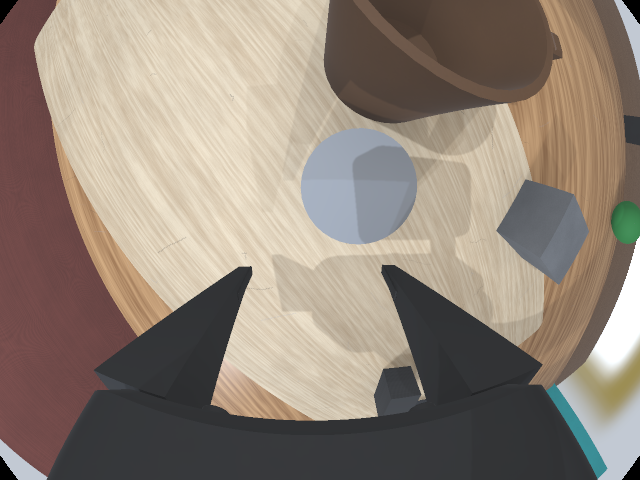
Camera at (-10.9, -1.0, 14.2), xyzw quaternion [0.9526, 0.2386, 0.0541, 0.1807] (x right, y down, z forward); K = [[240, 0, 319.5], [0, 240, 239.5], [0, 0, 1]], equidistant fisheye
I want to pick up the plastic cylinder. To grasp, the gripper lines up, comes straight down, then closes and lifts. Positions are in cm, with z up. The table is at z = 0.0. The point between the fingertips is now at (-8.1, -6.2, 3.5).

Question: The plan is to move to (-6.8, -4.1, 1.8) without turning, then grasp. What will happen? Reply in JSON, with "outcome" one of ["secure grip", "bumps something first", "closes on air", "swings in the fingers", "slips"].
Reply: {"outcome": "slips"}
